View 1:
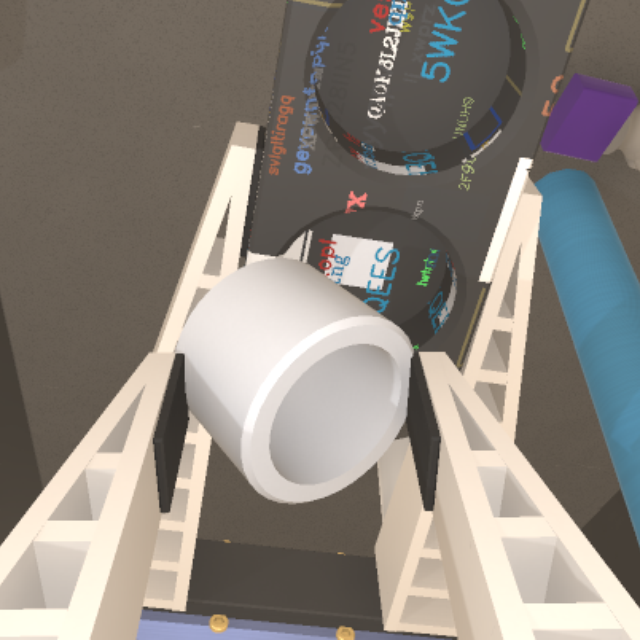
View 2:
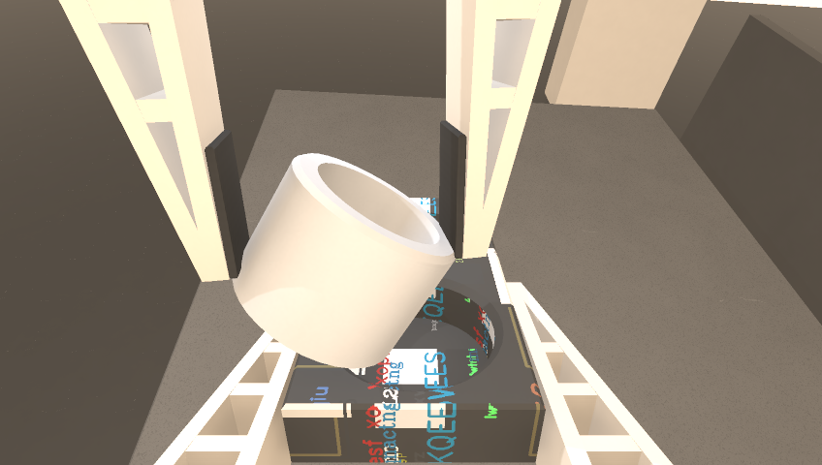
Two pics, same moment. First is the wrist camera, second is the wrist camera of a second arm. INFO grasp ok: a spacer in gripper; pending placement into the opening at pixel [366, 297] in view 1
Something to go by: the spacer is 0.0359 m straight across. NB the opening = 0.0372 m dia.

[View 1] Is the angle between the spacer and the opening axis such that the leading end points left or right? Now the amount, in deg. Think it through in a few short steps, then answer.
Leading end at (260, 344)
20 mm back along its center line: (319, 398)
If it were straight, that would be at (255, 415)
The difference has a component of 64.4 px right
At about 5.89 px/mm, that's 64.4 / 5.89 = 10.9 mm
Its tail end leans asin(10.9 / 20) = 33° that way, so its leading end points left
Answer: Left, 33°

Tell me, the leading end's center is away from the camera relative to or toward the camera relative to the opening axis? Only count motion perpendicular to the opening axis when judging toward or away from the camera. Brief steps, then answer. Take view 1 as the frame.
View 1: leading end at (260, 344), opening at (366, 297)
View 2: leading end at (317, 303), opening at (414, 323)
Let g be the gap along the axis, d the offset away from view 1's camera, and s the offset to the right in view 1
s ≈ -21.0 mm
In view 1 it looks 6.3 mm out along the axis: 0.55 g + 0.83 d + 0.1 s = 6.3
In view 2 it looks 4.1 mm out along the axis: 0.77 g - 0.62 d + 0.13 s = 4.1
Solving: g = 11.1 mm, d = 2.8 mm
Answer: Away

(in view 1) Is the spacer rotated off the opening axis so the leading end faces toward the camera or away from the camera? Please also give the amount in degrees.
Away, 2°

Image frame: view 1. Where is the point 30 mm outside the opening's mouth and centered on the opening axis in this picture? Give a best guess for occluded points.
(379, 394)

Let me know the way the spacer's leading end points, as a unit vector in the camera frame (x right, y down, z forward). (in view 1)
[-0.56, -0.38, 0.73]

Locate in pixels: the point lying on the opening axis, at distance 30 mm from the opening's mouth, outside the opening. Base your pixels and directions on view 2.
(414, 205)

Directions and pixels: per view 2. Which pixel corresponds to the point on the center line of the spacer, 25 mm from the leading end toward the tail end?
(379, 204)

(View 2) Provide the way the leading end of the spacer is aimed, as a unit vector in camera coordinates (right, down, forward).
[-0.53, 0.80, 0.27]

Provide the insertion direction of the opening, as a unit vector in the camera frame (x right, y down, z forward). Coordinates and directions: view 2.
[0.00, 0.88, 0.47]

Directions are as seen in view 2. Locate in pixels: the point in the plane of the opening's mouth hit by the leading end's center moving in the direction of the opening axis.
(322, 344)

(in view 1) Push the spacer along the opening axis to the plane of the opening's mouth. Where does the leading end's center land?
(263, 312)
